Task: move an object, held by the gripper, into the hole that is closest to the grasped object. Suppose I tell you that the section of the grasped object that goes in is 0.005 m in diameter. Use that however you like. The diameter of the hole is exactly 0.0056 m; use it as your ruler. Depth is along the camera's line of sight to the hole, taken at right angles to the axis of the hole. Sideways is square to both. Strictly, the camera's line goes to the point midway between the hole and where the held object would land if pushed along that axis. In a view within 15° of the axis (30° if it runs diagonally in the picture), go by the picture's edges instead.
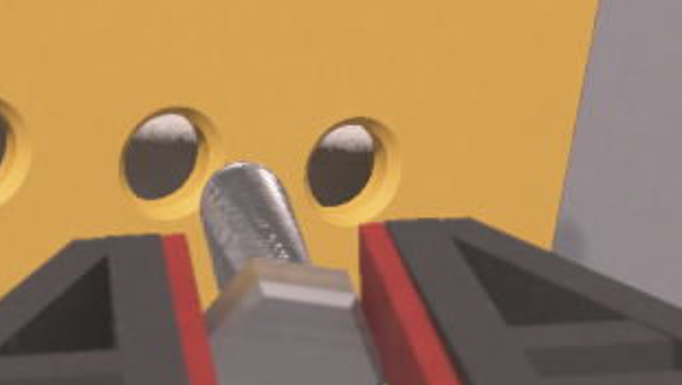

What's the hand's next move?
Swing the object's rear end 12° toward the top of the picture and 19° away from the viewer, pivoting on its tip. Then slide it straight in.

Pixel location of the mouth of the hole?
(171, 163)

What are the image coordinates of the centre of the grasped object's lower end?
(243, 202)

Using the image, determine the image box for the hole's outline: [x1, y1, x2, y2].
[128, 117, 214, 209]

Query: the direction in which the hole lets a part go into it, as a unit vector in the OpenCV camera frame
[-0.43, -0.29, 0.86]

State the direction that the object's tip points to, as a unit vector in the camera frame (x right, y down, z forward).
[-0.05, -0.32, 0.94]

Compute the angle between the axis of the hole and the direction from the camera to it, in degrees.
30°

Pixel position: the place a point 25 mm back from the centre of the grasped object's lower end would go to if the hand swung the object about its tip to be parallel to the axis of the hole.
(491, 338)

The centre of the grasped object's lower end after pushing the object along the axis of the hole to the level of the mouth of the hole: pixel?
(171, 163)

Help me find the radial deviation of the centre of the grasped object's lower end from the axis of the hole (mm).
0.0 mm
